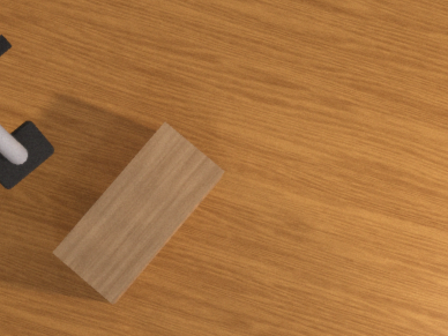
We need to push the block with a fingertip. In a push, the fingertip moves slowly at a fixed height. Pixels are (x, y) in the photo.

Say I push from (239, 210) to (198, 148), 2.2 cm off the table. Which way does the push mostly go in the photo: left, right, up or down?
up

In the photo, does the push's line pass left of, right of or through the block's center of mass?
Right of it

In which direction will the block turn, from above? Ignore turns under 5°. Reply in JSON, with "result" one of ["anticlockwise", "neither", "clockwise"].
{"result": "anticlockwise"}
